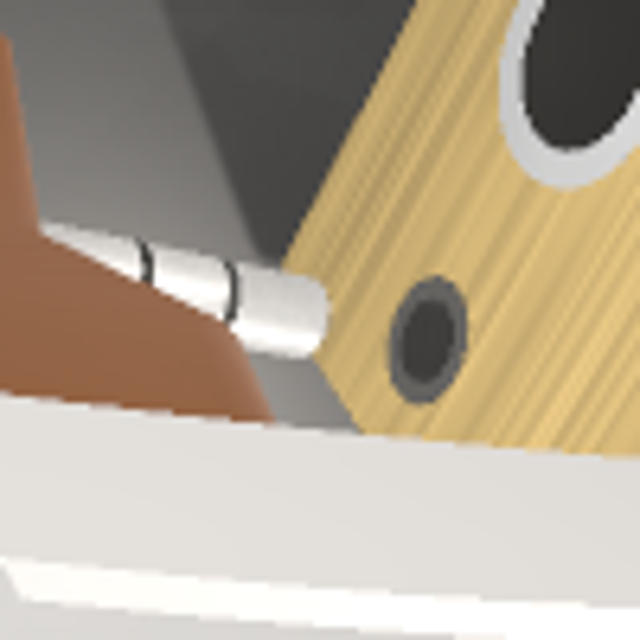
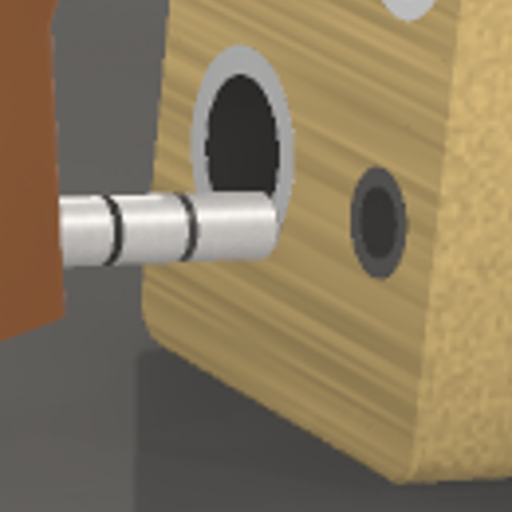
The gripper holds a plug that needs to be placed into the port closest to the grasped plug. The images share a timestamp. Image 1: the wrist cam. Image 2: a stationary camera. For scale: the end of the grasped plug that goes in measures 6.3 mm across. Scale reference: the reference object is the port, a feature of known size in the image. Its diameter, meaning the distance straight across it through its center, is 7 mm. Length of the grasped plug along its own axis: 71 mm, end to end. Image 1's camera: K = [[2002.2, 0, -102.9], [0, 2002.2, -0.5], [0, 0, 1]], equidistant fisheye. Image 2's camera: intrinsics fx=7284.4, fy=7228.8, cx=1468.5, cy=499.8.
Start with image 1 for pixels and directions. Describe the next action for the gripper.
It's lined up and straight, so push it straight in.
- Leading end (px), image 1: (314,319)
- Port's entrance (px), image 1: (427,340)
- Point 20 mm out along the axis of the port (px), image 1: (221,301)
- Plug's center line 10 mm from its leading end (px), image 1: (206,298)
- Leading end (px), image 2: (269,224)
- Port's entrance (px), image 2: (378,223)
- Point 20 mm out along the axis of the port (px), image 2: (185,229)
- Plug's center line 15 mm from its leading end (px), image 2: (122,229)
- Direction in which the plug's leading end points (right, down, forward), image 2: [0.79, -0.06, 0.61]
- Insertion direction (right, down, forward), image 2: [0.79, -0.05, 0.61]
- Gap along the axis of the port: 11.4 mm
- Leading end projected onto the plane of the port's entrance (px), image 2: (378,221)
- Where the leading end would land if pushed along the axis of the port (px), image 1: (428,341)
